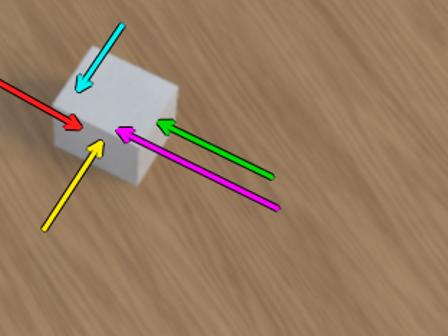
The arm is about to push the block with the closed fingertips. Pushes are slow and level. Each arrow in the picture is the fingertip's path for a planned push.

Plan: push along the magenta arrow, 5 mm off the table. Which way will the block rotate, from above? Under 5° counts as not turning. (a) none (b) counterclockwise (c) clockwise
a
